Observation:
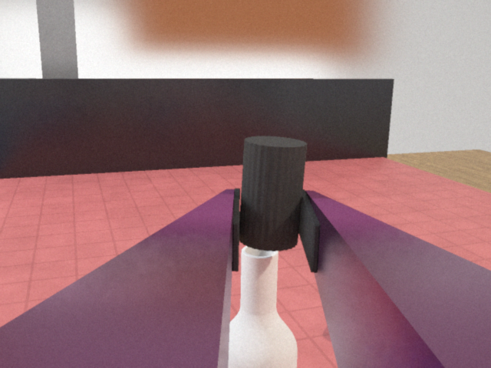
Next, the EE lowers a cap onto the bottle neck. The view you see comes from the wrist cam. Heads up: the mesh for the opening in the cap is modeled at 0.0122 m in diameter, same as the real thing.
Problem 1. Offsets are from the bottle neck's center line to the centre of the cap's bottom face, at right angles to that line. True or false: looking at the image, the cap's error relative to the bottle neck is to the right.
True
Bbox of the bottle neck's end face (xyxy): [241, 243, 278, 257]
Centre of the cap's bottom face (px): (267, 240)
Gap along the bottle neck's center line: 8.0 mm
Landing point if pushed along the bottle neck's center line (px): (267, 267)
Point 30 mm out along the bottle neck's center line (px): (262, 151)
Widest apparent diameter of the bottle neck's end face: 37 px
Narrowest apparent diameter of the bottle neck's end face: 14 px

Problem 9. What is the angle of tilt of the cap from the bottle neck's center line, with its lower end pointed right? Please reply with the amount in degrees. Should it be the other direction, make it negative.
-3

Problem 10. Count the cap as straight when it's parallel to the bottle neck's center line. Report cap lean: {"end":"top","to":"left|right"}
{"end":"top","to":"right"}
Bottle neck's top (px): (259, 250)

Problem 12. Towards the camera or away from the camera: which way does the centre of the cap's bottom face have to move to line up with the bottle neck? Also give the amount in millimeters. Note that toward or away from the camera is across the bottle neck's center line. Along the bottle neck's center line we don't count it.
12.2 mm away

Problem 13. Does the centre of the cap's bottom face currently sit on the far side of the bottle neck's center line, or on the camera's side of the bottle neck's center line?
Camera's side
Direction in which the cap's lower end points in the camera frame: [-0.06, 0.97, 0.25]
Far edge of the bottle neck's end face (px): (260, 243)
